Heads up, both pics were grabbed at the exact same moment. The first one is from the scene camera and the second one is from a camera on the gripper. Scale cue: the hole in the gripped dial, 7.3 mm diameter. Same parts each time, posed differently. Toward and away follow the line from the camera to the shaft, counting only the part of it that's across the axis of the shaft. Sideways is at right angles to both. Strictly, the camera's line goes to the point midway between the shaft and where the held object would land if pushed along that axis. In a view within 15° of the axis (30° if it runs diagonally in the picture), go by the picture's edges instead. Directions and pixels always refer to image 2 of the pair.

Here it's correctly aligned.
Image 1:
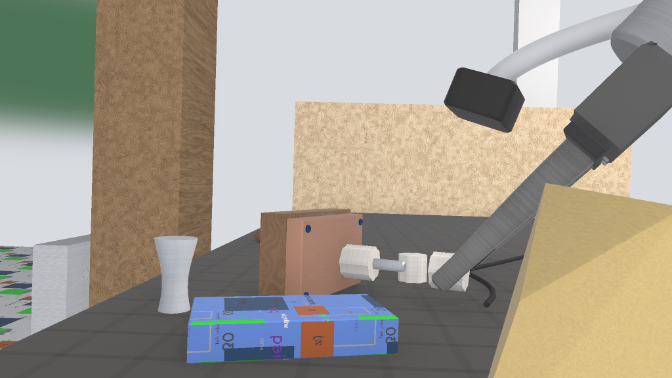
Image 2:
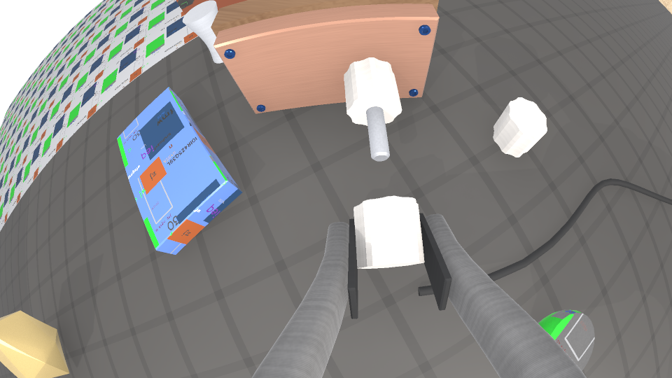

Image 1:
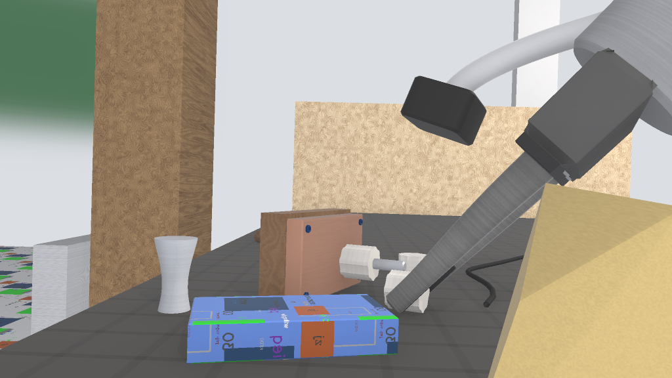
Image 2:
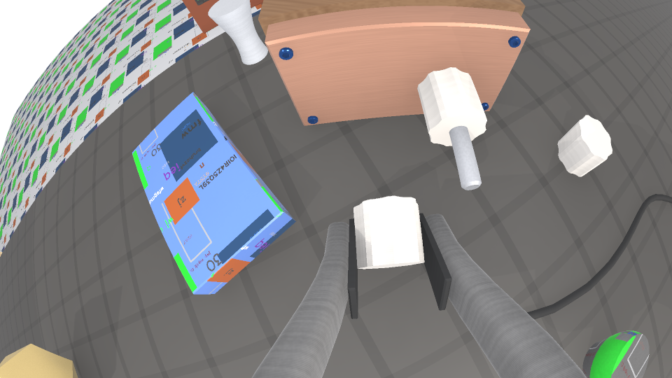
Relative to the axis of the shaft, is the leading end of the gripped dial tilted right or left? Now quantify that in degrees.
0°
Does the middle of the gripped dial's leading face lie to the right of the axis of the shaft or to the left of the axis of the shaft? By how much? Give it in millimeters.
Left, 29.9 mm
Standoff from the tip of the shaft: 0.7 mm

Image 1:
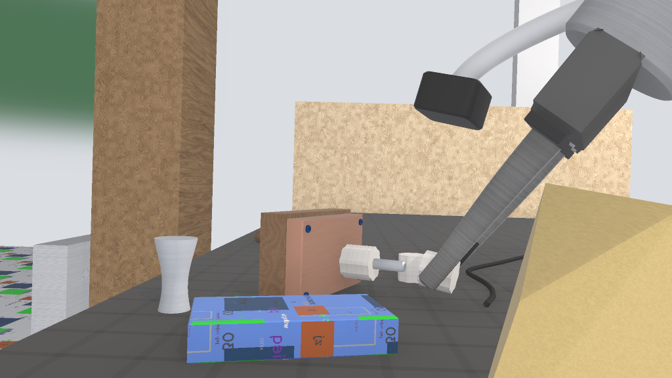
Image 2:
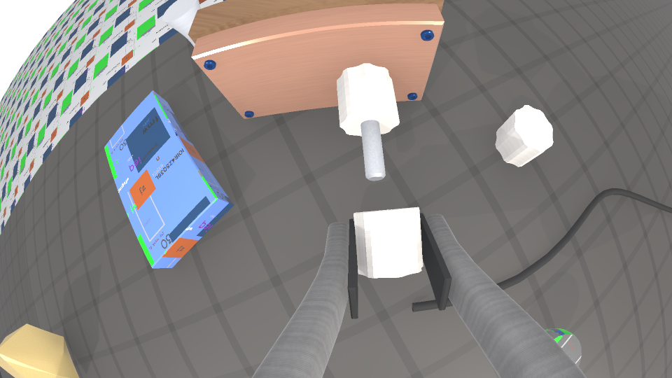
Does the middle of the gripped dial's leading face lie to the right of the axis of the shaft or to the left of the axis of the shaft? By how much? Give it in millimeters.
Right, 2.6 mm
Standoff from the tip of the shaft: 11.2 mm
